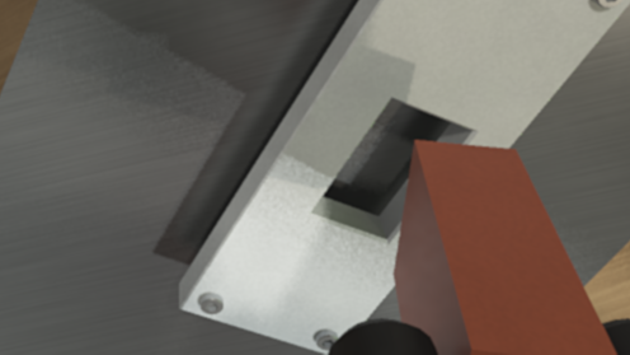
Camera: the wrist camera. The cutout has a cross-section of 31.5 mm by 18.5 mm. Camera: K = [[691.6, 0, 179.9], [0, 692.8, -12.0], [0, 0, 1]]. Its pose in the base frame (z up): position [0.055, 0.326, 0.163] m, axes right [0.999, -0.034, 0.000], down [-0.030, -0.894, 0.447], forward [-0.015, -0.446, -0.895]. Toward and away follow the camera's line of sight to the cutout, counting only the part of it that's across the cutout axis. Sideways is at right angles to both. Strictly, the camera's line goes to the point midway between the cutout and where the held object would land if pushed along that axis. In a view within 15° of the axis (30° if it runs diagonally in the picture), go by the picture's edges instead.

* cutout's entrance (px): (389, 175)
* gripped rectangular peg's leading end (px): (451, 215)
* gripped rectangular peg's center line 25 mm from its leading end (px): (488, 337)
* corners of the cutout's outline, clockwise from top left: (392, 100), (474, 132), (387, 241), (310, 215)
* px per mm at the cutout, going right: 5.1
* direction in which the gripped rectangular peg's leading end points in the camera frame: [0.15, -0.38, 0.91]
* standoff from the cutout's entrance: 18.5 mm
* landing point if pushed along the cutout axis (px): (417, 144)
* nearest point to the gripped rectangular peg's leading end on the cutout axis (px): (418, 247)

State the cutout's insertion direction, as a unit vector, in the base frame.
[0.00, 0.00, -1.00]

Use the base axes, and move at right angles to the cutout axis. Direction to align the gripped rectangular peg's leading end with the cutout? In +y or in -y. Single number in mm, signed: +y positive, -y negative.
-7.5

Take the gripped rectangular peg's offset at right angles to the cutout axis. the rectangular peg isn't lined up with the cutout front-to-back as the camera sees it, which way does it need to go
back, away from the camera

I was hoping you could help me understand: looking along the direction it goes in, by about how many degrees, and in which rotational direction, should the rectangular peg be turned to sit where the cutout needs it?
24° clockwise

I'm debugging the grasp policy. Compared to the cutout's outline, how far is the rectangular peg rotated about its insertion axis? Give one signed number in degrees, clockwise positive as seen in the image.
-24°

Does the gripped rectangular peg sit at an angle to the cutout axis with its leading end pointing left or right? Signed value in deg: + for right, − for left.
6

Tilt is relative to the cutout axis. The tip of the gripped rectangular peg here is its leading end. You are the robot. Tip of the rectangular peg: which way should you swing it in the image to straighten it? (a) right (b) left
b

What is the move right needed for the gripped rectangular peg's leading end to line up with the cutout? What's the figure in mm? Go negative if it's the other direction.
-7.3

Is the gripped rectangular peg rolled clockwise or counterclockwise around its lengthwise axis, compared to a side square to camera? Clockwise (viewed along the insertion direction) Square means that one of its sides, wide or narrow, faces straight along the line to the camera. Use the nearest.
clockwise

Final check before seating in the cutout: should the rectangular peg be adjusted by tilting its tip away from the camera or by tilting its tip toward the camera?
It should be adjusted by tilting its tip 8° toward the camera.

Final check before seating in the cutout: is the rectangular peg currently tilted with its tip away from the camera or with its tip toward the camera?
It is tilted with its tip 8° away from the camera.
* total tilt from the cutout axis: 10 degrees
